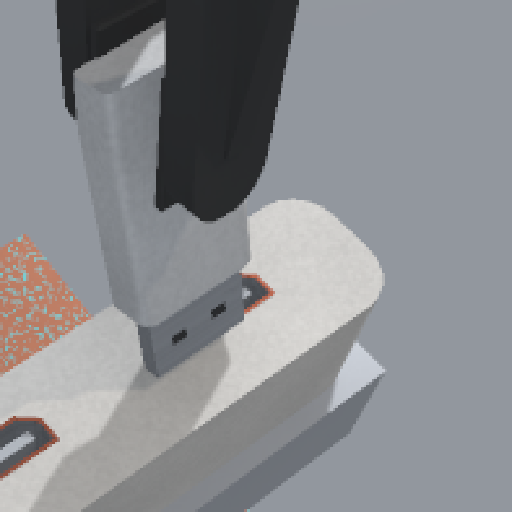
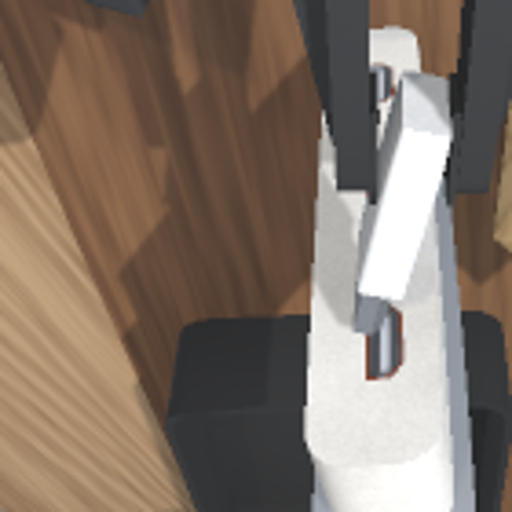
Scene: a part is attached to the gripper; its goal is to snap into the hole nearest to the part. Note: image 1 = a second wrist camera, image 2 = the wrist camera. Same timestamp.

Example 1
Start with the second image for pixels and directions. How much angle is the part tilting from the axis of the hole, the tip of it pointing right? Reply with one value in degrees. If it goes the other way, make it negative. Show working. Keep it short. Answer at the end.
Tip at [368, 303]
30 mm back along its center line: [412, 149]
If it were straight, that would be at [333, 153]
The difference has a component of 77.8 px right
At about 7.51 px/mm, that's 77.8 / 7.51 = 10.4 mm
Its rear end leans asin(10.4 / 30) = 20° that way, so its tip points left
=> -20

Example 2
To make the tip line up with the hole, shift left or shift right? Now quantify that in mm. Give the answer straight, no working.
Right, 1.2 mm

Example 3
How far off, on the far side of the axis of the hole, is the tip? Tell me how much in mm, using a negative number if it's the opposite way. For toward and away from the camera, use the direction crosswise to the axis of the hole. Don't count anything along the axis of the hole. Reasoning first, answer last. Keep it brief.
The second image: tip at [368, 303], hole at [384, 339]
The first image: tip at [190, 341], hole at [217, 307]
Let g be the gap along the axis, d the offset away from the second image's camera, and s the offset to the right in the second image
s ≈ -1.2 mm
In the second image it looks 6.1 mm out along the axis: 0.66 g + 0.75 d = 6.1
In the first image it looks -4.9 mm out along the axis: 0.61 g - 0.72 d + 0.34 s = -4.9
Solving: g = 1.1 mm, d = 7.2 mm
=> +7.2

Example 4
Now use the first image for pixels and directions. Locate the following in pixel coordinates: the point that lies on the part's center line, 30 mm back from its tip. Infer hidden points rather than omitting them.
[160, 122]

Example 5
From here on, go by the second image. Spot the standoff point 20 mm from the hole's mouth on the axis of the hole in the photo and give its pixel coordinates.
[363, 245]

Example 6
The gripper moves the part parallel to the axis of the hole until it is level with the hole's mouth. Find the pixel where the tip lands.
[369, 308]

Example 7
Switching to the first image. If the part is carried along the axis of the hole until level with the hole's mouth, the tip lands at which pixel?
[189, 346]

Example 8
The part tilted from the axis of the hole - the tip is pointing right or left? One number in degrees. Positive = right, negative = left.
+18

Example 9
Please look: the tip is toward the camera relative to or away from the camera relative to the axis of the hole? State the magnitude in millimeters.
Toward, 6.9 mm

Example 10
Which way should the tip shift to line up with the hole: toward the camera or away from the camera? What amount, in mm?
Away, 6.9 mm
